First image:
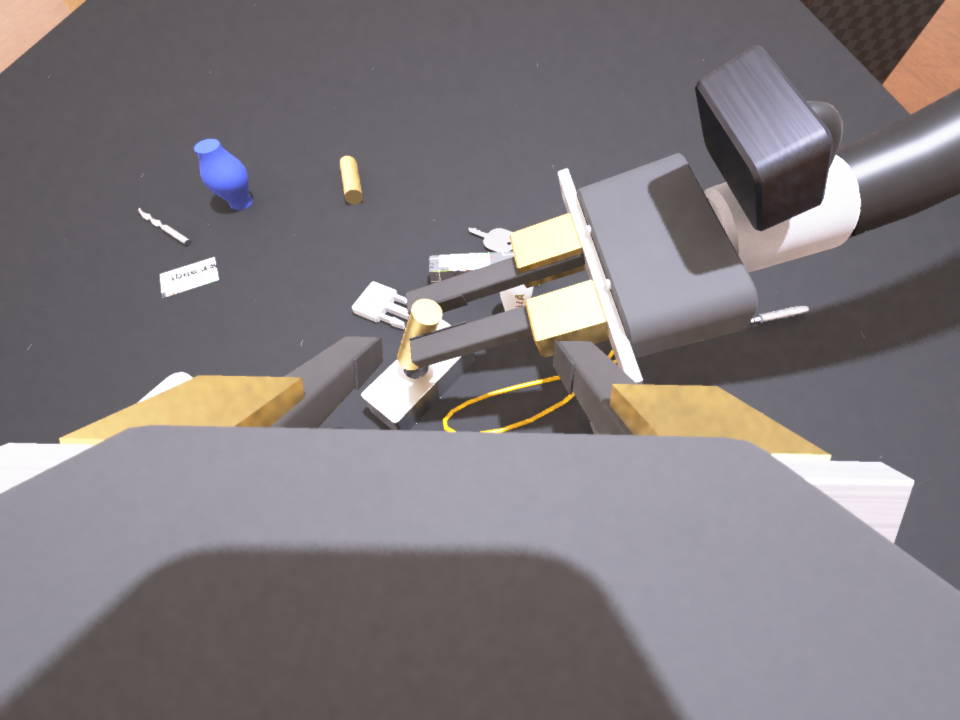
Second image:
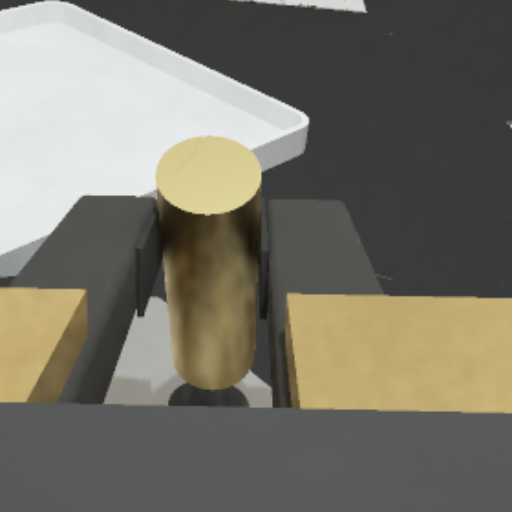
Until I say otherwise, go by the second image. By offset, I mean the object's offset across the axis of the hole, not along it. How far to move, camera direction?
2 mm toward the camera.

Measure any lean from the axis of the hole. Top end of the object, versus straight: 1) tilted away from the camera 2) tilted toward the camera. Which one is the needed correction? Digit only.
1

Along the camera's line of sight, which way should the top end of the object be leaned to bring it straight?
Away from the camera

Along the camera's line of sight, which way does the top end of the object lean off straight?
Toward the camera

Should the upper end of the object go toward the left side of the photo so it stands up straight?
No

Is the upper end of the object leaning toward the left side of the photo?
Yes
